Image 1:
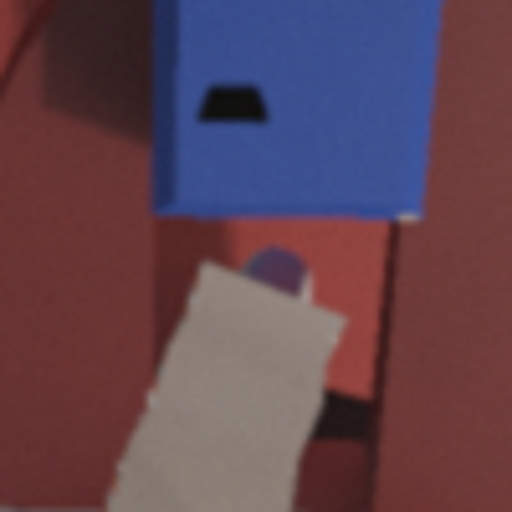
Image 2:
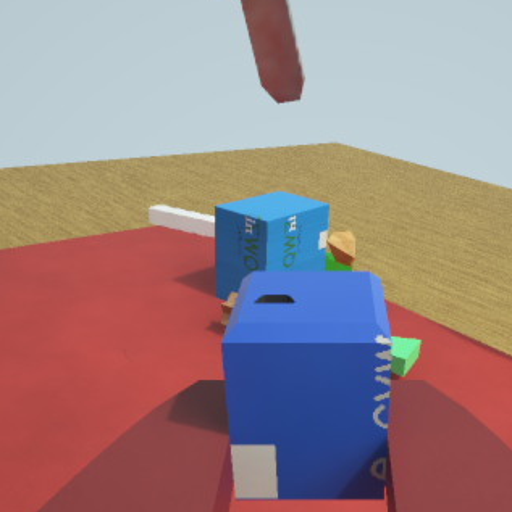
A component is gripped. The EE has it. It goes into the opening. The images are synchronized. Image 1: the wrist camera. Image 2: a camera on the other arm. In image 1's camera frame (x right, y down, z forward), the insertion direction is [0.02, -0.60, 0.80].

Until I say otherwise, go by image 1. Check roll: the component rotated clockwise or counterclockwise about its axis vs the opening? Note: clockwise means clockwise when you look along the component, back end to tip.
Clockwise
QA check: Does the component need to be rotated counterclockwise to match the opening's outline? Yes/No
Yes
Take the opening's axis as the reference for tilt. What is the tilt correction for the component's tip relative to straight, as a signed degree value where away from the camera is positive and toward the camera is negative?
+3°
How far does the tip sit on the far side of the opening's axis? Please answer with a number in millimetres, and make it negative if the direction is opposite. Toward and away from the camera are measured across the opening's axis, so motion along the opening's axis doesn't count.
2
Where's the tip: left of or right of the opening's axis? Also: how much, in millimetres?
3 mm right
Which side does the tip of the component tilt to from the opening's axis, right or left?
Right
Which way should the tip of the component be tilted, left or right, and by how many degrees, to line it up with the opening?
Left, 12 degrees
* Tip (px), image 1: (282, 259)
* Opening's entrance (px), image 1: (233, 104)
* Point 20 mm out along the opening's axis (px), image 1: (236, 197)
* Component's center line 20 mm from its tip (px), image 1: (232, 401)
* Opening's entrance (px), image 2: (275, 299)
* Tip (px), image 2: (290, 100)
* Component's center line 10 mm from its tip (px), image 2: (271, 13)
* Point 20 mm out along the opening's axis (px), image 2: (268, 163)
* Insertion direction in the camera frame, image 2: [0.00, 0.87, 0.49]
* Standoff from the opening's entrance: 28 mm
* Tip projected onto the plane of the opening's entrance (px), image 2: (296, 302)
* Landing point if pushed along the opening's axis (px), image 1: (272, 121)
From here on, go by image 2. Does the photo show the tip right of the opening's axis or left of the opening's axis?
Right
